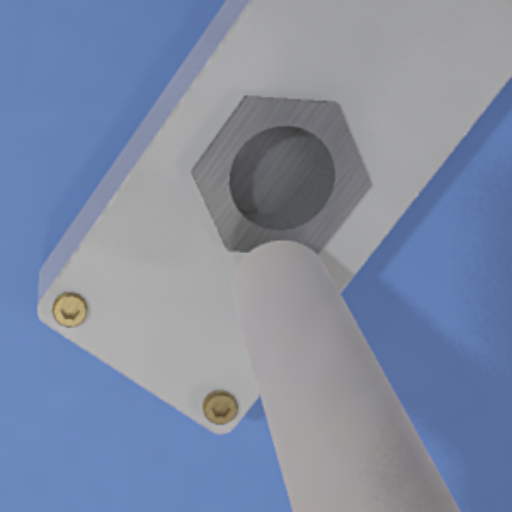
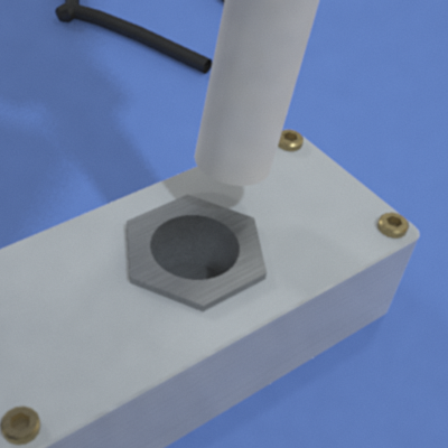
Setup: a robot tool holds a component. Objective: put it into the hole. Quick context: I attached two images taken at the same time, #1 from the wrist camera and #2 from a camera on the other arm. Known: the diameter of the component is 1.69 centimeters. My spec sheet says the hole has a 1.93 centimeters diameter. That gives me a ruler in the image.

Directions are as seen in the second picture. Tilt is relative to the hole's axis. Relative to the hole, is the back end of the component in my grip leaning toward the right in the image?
Yes
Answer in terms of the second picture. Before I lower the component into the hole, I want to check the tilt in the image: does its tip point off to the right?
No
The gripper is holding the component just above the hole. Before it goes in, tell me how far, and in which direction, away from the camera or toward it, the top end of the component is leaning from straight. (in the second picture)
5 degrees, away from the camera
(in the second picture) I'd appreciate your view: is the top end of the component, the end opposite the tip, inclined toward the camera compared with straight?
No
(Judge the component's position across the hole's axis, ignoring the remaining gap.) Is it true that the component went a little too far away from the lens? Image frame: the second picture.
Yes
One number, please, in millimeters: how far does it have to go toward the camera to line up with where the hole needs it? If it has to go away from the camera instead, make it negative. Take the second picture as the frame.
+16.5 mm
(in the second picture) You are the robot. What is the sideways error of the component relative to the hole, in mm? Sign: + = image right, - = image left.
+5.9 mm
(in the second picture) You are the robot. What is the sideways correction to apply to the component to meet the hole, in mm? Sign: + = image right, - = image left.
-5.9 mm
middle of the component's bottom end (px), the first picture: (279, 285)
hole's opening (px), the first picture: (282, 178)
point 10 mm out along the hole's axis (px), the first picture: (294, 188)
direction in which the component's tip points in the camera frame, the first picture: [0.10, -0.36, 0.93]
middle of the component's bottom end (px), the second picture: (232, 161)
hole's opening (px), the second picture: (195, 246)
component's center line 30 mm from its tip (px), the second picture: (263, 33)
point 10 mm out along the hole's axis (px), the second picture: (198, 212)
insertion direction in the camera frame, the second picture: [-0.05, 0.67, 0.74]
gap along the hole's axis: 10.7 mm
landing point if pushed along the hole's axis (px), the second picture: (227, 198)
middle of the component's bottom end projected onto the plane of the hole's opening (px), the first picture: (267, 270)
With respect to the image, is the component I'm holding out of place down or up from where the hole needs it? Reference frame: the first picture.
down
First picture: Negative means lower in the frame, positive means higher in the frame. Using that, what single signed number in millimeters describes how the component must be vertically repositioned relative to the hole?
+17.4 mm
